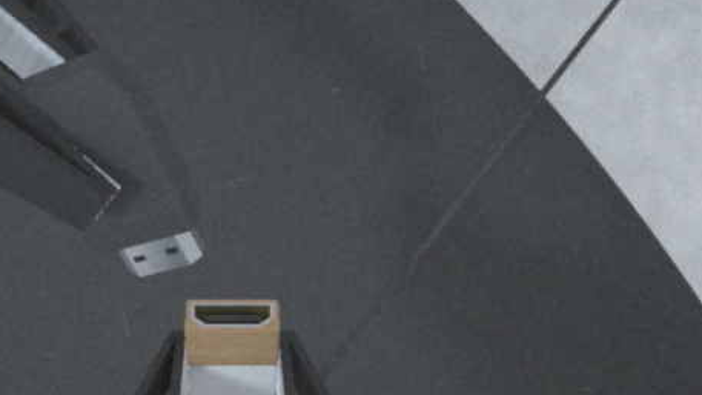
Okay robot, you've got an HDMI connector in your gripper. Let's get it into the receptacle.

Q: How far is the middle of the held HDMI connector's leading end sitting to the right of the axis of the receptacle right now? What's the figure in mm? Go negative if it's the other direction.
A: -12
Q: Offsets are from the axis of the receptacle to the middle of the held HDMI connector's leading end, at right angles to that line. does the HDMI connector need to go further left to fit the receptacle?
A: no
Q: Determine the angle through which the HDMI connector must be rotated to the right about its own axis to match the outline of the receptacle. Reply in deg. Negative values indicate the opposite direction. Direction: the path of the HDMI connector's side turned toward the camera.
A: 4
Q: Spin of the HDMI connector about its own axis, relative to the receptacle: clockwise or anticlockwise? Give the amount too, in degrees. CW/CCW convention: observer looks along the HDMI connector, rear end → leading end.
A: 4 degrees clockwise
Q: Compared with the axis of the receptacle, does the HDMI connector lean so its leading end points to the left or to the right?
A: right
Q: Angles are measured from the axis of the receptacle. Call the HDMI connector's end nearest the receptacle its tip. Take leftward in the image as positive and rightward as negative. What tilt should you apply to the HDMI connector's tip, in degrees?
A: 20°
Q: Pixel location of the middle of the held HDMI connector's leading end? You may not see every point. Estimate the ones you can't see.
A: [167, 263]
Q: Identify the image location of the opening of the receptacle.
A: [232, 314]
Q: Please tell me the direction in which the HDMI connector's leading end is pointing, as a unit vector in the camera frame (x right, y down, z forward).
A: [0.35, 0.67, 0.65]
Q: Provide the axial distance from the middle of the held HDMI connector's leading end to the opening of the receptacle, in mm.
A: 13
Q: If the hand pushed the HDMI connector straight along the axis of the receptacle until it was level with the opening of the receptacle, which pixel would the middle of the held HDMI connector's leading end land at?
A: [171, 315]
